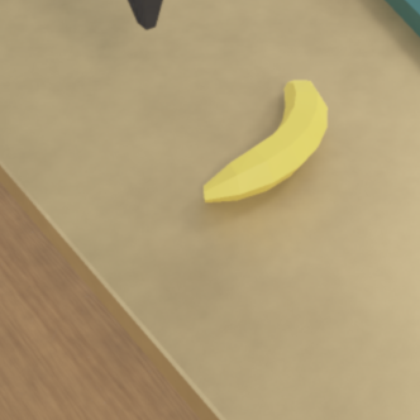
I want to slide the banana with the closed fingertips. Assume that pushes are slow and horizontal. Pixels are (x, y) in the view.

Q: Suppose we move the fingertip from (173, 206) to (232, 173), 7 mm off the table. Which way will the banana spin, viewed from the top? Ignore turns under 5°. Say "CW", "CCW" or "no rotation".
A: no rotation
